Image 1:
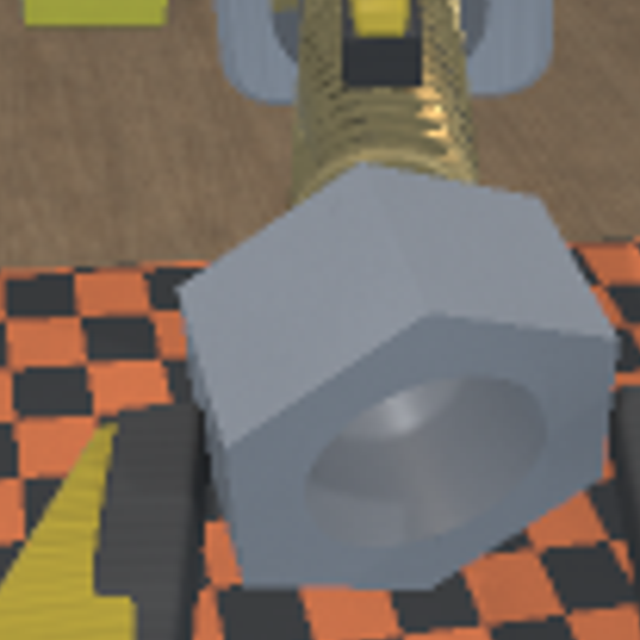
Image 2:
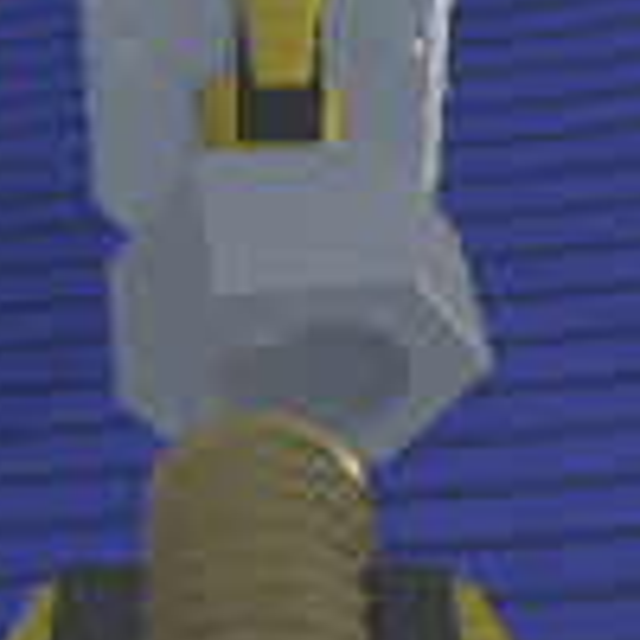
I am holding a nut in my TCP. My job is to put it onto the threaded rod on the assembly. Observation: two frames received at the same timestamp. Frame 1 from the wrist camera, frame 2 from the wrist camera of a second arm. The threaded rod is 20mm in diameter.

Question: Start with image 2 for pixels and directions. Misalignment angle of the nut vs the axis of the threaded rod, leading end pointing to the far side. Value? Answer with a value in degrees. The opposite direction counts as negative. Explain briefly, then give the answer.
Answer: Leading end at (308, 385)
10 mm back along its center line: (293, 303)
If it were straight, that would be at (305, 323)
The difference has a component of 22.9 px to the near side
At about 7.87 px/mm, that's 22.9 / 7.87 = 2.9 mm
Its rear end leans asin(2.9 / 10) = 17° that way, so its leading end points to the far side
Answer: +17
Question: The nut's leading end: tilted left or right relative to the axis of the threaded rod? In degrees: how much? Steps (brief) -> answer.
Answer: Leading end at (308, 385)
10 mm back along its center line: (293, 303)
If it were straight, that would be at (305, 323)
The difference has a component of 11.6 px left
At about 9.8 px/mm, that's 11.6 / 9.8 = 1.2 mm
Its rear end leans asin(1.2 / 10) = 7° that way, so its leading end points right
Answer: 7° right
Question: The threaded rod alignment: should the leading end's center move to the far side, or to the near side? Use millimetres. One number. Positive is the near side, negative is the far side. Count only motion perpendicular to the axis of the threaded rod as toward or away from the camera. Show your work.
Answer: Image 2: leading end at (308, 385), threaded rod at (256, 493)
Image 1: leading end at (365, 310), threaded rod at (386, 231)
Let g be the gap along the axis, d the offset away from image 2's camera, and s the offset to the right in image 2
s ≈ 5.0 mm
In image 2 it looks 10.3 mm out along the axis: 0.68 g - 0.73 d + 0.02 s = 10.3
In image 1 it looks -2.1 mm across the axis (right is positive): -1.0 d + 0.01 s = -2.1
Solving: g = 17.3 mm, d = 2.2 mm
Answer: +2.2
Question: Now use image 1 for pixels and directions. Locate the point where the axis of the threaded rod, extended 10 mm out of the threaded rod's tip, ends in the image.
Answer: (387, 298)
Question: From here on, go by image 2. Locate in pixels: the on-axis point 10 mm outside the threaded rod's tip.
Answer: (256, 418)
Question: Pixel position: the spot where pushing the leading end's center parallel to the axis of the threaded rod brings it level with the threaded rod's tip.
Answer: (313, 510)
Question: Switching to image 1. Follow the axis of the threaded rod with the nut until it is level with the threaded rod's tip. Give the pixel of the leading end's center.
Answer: (364, 192)
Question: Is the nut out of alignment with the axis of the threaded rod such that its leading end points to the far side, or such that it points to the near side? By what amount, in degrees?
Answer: 7° to the near side
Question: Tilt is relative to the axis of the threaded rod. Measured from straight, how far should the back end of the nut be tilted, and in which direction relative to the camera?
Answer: 7°, toward the camera
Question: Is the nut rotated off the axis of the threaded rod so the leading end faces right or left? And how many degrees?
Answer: 17° left
